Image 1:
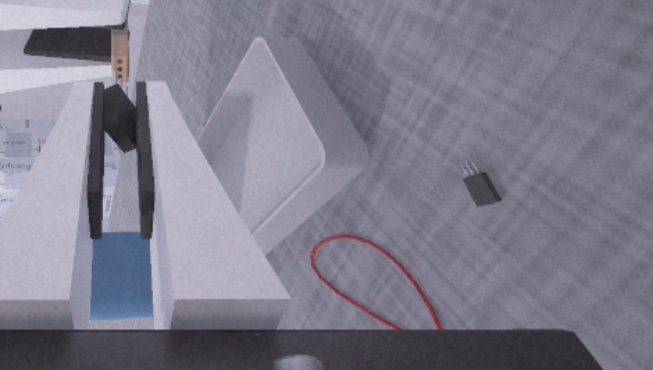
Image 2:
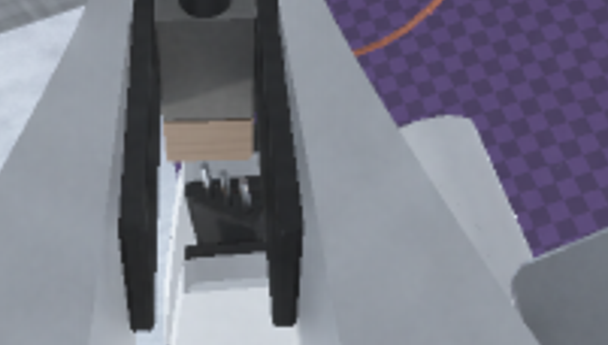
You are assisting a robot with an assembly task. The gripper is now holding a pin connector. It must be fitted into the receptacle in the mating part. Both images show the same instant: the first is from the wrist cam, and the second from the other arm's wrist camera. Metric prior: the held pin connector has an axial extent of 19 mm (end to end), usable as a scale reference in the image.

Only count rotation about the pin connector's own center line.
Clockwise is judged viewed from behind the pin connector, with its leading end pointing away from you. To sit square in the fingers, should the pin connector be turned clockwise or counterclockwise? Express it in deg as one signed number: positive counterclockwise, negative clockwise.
-29.9
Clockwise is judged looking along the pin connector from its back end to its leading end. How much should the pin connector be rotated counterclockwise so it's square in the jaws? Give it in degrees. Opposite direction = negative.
-29.9
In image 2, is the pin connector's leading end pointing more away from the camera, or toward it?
toward
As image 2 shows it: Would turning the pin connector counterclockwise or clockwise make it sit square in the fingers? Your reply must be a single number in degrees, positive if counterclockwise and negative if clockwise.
+29.9
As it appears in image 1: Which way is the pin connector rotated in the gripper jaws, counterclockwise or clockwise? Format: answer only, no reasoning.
counterclockwise
